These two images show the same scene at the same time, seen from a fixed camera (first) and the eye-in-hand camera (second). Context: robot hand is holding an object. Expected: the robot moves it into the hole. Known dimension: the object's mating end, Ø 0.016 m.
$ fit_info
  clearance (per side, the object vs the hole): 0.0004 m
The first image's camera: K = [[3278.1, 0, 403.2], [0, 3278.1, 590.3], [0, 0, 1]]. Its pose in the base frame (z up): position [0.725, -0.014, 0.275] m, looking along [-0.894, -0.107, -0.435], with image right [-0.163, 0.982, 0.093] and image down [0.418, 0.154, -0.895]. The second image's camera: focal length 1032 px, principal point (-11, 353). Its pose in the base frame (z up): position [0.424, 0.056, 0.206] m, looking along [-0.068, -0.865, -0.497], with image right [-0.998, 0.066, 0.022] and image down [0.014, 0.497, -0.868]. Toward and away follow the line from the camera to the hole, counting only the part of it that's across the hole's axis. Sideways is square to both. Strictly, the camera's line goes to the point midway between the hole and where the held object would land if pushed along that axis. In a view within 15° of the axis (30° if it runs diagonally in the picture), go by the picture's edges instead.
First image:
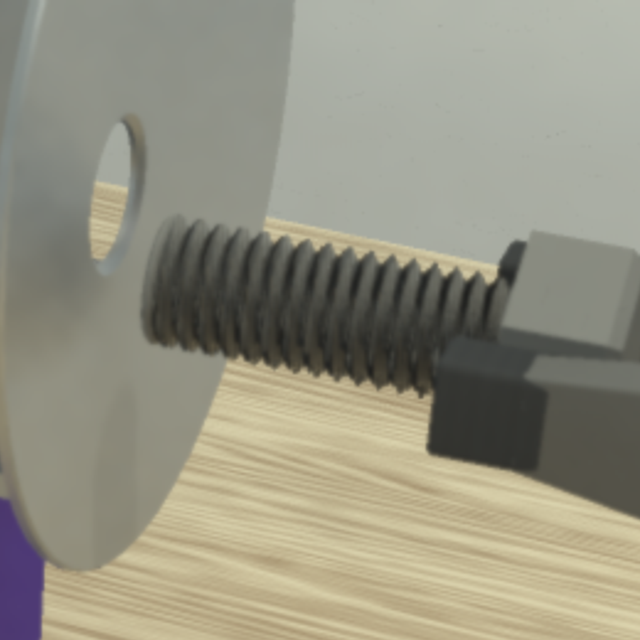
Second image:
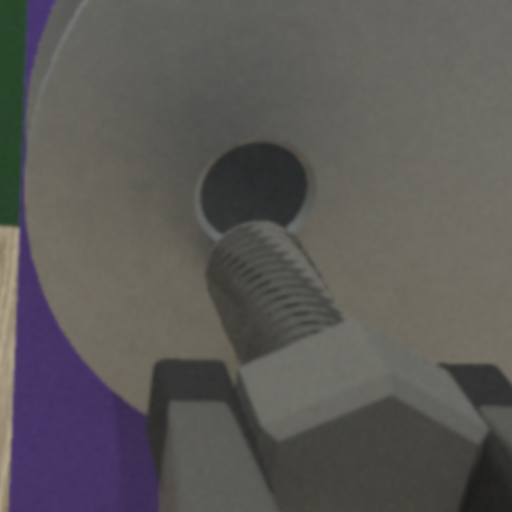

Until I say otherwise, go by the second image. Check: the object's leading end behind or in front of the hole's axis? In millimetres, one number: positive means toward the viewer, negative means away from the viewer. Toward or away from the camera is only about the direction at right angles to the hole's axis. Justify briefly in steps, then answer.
The second image: tip at (253, 265), hole at (254, 195)
The first image: tip at (159, 279), hole at (118, 194)
Let g be the gap along the axis, d the offset away from the second image's camera, and s the offset to the right in the second image
s ≈ -4.8 mm
In the second image it looks 9.6 mm out along the axis: 0.41 g + 0.91 d + 0.03 s = 9.6
In the first image it looks 6.4 mm out along the axis: 0.95 g + 0.23 d + 0.19 s = 6.4
Solving: g = 5.7 mm, d = 8.1 mm
So: -8.1
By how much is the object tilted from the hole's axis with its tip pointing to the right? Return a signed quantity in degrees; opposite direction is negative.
-1
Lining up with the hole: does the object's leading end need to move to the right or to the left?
right
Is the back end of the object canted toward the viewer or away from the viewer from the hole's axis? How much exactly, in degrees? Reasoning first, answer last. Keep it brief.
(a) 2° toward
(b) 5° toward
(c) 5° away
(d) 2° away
Tip at (253, 265)
50 mm back along its center line: (349, 455)
If it were straight, that would be at (333, 447)
The difference has a component of 13.2 px away from the viewer
At about 6.95 px/mm, that's 13.2 / 6.95 = 1.9 mm
Its back end leans asin(1.9 / 50) = 2° that way, so its tip points toward the viewer
So: d
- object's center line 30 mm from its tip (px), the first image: (407, 326)
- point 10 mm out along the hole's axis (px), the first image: (200, 209)
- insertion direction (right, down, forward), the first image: [-0.96, -0.20, 0.20]
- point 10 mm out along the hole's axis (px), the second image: (267, 219)
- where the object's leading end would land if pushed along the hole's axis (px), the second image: (246, 250)
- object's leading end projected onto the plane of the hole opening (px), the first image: (114, 270)
